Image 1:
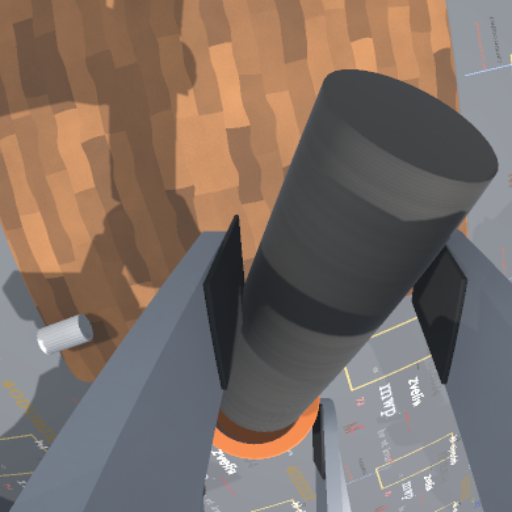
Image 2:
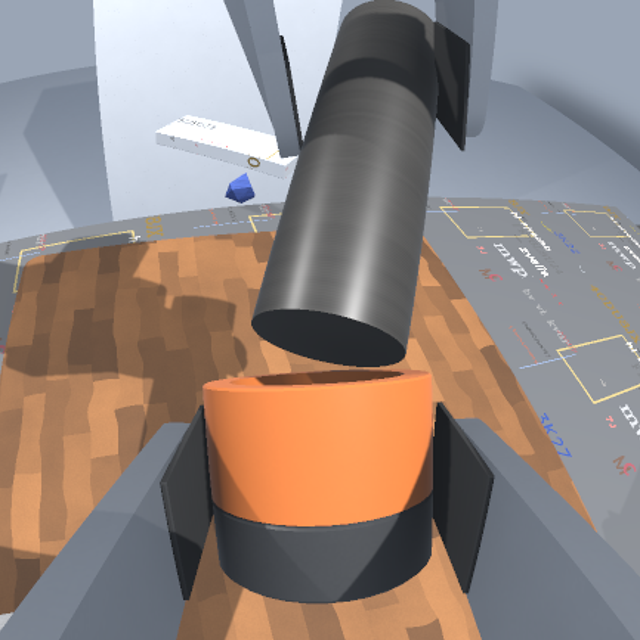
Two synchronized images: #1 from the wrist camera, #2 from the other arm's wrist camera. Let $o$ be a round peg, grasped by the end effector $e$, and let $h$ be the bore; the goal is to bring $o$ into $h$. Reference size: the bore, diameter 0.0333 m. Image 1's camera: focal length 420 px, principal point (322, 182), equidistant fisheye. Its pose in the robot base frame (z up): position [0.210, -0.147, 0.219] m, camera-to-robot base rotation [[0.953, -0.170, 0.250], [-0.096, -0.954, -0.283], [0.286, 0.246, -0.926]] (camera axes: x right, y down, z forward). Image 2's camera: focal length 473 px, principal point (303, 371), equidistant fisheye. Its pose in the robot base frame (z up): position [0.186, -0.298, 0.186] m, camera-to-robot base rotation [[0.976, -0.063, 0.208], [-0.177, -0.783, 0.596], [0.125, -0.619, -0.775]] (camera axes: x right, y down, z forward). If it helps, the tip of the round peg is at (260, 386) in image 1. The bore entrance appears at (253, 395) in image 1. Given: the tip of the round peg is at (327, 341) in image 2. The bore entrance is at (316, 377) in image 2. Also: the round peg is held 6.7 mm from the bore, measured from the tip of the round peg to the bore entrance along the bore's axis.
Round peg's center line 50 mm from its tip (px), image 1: (313, 298)
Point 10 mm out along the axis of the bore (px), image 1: (251, 392)
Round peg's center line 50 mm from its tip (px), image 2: (368, 149)
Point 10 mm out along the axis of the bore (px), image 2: (314, 324)
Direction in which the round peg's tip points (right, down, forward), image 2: [-0.22, 0.95, -0.23]
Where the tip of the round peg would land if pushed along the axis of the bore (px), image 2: (329, 375)
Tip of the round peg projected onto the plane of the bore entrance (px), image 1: (260, 388)
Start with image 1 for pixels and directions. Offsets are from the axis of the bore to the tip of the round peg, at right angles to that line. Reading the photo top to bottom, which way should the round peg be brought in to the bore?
Toward the bottom
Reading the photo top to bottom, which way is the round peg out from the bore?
Toward the top
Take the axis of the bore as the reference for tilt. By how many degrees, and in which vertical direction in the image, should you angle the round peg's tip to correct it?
18° up
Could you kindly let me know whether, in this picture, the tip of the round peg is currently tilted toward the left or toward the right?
The tip is tilted toward the left.
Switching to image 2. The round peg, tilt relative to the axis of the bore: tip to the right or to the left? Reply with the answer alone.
Left
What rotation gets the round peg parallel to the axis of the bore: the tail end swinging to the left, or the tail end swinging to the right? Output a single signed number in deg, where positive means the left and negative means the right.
15
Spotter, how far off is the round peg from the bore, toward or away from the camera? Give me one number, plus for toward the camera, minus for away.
-2 mm
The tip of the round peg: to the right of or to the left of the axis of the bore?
Right
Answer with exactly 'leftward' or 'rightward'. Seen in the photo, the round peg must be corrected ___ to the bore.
leftward
